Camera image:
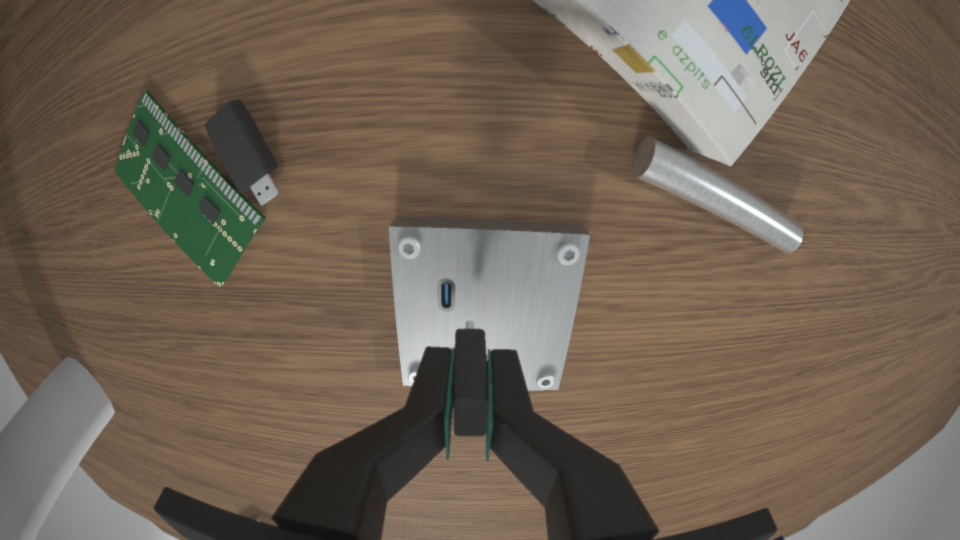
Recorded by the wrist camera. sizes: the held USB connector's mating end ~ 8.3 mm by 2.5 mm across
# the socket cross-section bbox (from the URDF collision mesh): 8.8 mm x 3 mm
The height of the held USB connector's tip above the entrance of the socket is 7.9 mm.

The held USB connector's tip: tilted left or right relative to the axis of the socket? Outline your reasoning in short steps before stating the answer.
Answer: Tip at (469,332)
30 mm back along its center line: (470,414)
If it were straight, that would be at (466,414)
The difference has a component of 4.2 px right
At about 4.69 px/mm, that's 4.2 / 4.69 = 0.9 mm
Its back end leans asin(0.9 / 30) = 2° that way, so its tip points left
Answer: left
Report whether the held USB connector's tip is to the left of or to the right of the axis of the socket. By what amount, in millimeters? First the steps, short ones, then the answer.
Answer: Tip at (469,332), socket at (446,295)
Gap along the axis ≈ 7.9 mm
Pushed straight in, it lands at (470,315)
Its miss has a component of 26.0 px right
Scale that way ≈ 3.45 px/mm
Offset = 26.0 / 3.45 = 7.5 mm
Answer: right, 7.5 mm
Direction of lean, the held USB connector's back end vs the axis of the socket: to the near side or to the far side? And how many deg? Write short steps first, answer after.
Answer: If it were straight, the held USB connector would be seen about 37° from end-on
It's seen about 37° from end-on
Its back end leans 37 - 37 = 0°
Answer: 0°
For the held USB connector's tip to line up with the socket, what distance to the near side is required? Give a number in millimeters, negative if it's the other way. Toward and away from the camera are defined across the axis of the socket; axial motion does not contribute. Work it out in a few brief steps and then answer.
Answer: Tip at (469,332), socket at (446,295)
Gap along the axis ≈ 7.9 mm
Pushed straight in, it lands at (470,315)
Its miss has a component of 17.9 px to the far side
Scale that way ≈ 2.9 px/mm
Offset = 17.9 / 2.9 = 6.2 mm
Answer: 6.2
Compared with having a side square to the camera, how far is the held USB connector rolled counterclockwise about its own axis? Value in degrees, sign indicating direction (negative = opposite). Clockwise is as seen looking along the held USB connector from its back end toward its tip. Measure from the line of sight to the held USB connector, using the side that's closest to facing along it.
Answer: -2
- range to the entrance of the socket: 10.7 cm
